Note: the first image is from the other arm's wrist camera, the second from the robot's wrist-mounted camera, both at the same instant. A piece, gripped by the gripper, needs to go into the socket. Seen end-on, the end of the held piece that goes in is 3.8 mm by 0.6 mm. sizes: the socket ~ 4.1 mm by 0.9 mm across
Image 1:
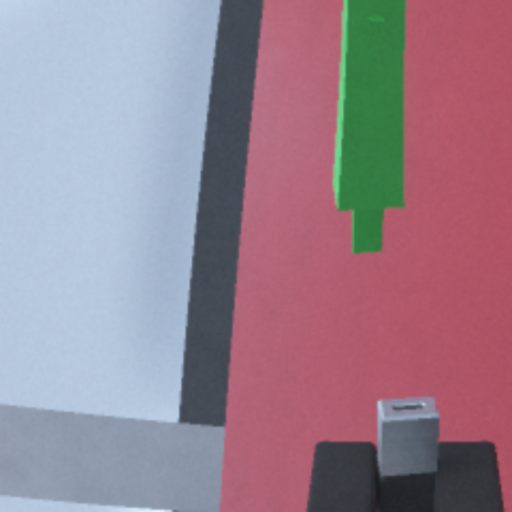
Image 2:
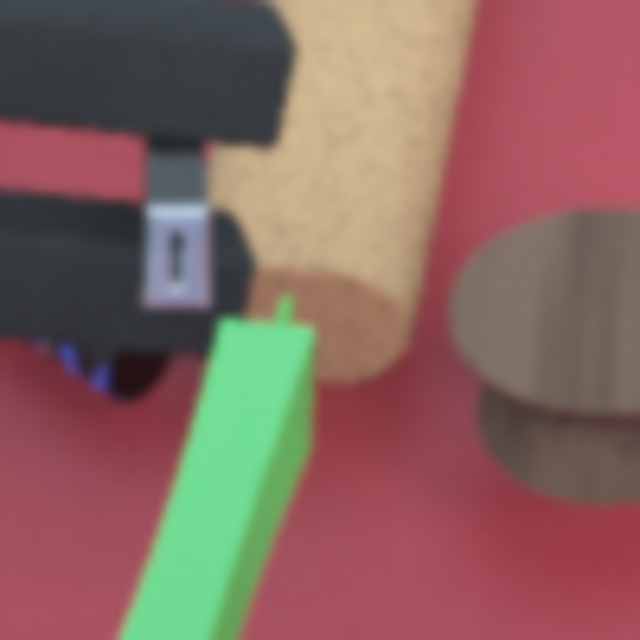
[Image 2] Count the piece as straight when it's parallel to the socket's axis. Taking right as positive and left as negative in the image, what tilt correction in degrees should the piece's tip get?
-11°
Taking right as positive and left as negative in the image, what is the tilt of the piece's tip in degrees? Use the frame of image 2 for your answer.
11°
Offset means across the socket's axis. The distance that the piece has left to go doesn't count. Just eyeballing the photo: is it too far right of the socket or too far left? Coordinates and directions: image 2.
It's too far right.
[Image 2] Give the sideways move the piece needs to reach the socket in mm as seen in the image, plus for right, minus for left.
-6.8 mm
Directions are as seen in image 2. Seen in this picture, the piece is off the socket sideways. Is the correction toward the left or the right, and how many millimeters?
Toward the left, 6.8 mm
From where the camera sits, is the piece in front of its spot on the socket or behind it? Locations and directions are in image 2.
in front
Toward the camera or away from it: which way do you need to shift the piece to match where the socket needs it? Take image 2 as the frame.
Away
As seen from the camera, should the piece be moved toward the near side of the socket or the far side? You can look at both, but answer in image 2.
far
